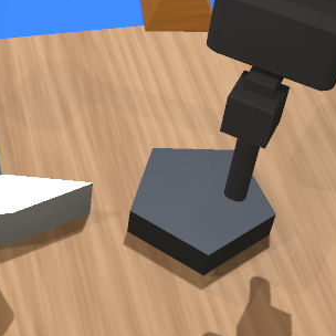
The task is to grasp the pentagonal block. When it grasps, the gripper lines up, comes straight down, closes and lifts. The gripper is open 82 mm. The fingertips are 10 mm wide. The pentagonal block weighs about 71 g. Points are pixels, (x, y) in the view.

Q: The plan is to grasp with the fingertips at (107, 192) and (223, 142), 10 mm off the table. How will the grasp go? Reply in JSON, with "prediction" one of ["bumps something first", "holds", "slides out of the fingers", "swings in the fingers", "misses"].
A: {"prediction": "slides out of the fingers"}
